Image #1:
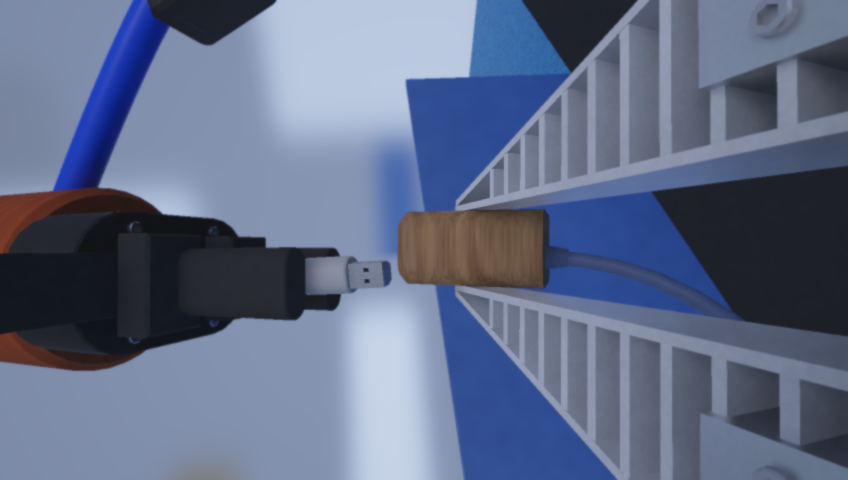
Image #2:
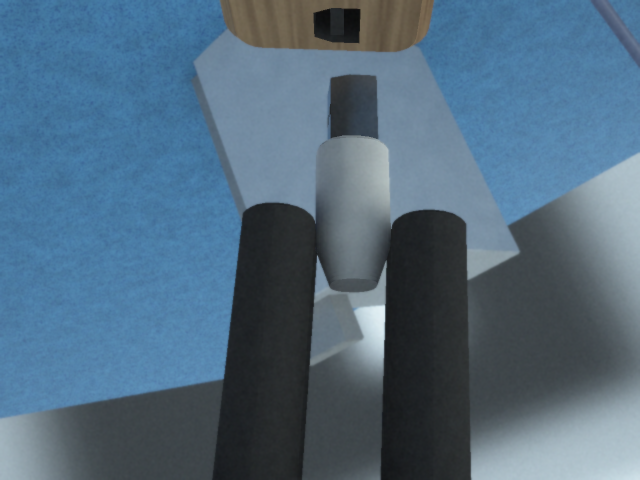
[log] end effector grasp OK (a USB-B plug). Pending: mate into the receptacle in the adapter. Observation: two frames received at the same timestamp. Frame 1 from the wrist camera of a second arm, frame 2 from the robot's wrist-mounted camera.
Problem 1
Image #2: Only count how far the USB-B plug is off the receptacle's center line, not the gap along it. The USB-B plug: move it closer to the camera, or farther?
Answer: Closer
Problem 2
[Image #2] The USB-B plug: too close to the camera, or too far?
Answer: Too far
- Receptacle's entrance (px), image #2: [336, 25]
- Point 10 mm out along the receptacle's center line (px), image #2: [333, 76]
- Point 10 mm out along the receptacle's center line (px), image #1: [384, 255]
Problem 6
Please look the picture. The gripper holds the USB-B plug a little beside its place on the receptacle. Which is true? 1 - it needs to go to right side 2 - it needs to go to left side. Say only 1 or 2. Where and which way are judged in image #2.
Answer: 2
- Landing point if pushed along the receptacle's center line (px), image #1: [410, 273]
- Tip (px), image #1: [387, 273]
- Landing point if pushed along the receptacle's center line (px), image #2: [352, 49]
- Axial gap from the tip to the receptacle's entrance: 7.8 mm
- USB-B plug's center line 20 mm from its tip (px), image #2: [352, 198]
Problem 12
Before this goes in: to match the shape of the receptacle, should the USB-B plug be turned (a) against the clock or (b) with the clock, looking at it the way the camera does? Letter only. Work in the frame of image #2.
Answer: a
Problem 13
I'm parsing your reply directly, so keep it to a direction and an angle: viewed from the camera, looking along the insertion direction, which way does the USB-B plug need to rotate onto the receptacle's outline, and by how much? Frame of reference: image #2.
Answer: counterclockwise 6°
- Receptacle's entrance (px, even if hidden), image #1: [413, 255]
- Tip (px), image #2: [350, 87]
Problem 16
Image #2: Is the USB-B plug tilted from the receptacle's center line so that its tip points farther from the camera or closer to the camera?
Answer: Closer
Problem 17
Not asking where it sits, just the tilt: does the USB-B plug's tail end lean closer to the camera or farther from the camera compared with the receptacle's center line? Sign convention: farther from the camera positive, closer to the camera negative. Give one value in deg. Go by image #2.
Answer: 3
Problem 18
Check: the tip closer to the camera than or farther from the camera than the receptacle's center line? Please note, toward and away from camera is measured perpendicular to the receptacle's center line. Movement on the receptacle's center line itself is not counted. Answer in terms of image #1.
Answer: Closer
